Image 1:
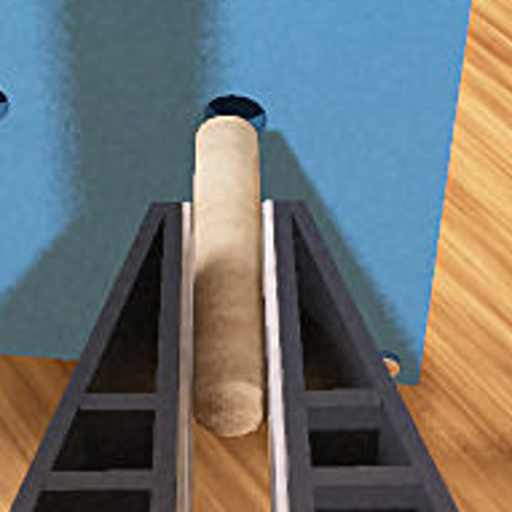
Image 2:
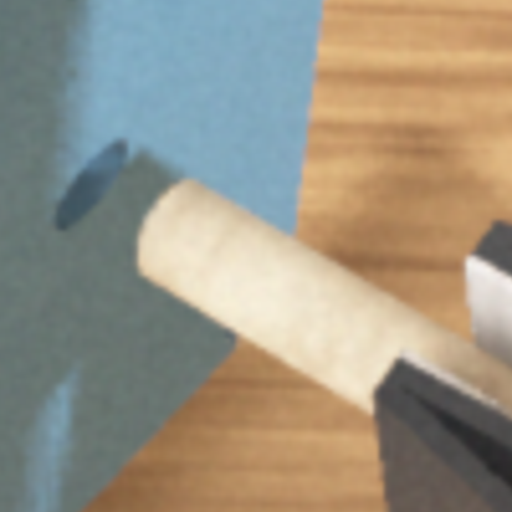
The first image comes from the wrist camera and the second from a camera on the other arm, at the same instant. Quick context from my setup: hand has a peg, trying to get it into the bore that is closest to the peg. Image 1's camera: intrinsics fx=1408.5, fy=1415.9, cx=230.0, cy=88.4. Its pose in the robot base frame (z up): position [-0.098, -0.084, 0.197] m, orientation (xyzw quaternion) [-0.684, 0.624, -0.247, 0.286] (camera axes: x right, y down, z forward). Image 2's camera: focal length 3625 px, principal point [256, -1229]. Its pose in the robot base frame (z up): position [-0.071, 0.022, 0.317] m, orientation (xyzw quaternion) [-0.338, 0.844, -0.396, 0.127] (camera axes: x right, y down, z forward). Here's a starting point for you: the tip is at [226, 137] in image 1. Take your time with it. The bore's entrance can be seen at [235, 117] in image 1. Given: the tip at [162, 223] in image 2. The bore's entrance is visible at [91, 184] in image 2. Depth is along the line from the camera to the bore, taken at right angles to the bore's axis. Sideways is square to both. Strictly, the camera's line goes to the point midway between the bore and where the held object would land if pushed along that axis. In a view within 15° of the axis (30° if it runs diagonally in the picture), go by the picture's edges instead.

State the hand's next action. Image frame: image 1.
Swing the peg's rear end 5° left and 11° away from the camera, pivoting on its tip. Shift the peg 0.6 mm right and 3.9 mm away from the camera. Then slide it straight in.

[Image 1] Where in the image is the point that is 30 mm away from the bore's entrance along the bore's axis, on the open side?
[205, 336]

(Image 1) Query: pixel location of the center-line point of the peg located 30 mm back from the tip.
[229, 333]

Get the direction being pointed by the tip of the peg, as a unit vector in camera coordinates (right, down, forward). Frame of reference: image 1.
[-0.01, -0.57, 0.82]

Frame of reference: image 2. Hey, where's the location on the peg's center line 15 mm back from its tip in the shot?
[345, 333]

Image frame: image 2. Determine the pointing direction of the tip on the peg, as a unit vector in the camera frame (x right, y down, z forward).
[-0.81, -0.27, 0.53]

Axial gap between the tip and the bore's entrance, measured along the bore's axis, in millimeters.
6.7 mm

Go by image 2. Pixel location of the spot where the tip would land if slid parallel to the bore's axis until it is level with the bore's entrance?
[91, 158]

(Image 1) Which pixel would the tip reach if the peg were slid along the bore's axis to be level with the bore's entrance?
[232, 93]
